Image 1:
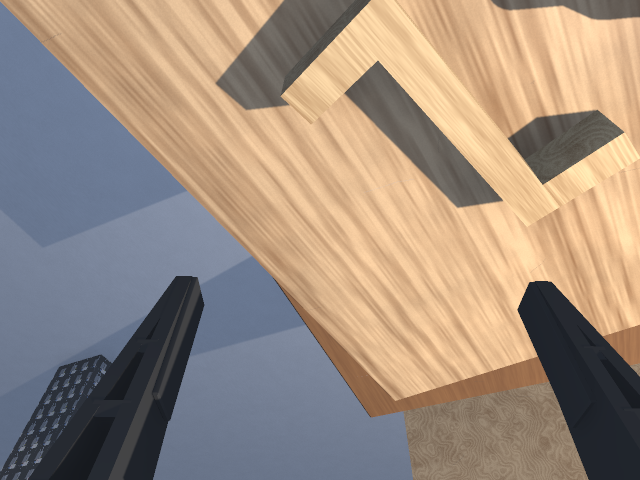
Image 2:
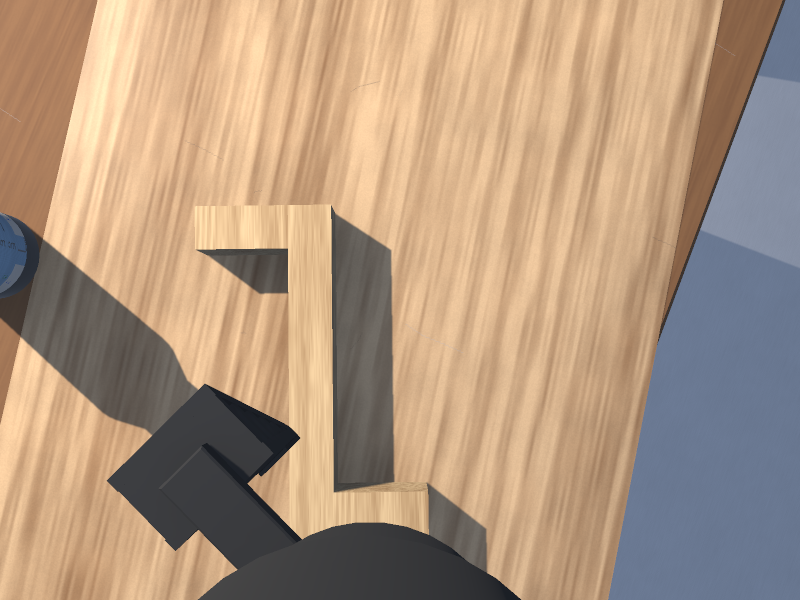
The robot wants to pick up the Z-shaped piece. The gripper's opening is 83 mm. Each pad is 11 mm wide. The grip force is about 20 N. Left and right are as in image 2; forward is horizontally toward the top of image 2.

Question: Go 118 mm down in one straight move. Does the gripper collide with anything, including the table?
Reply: No
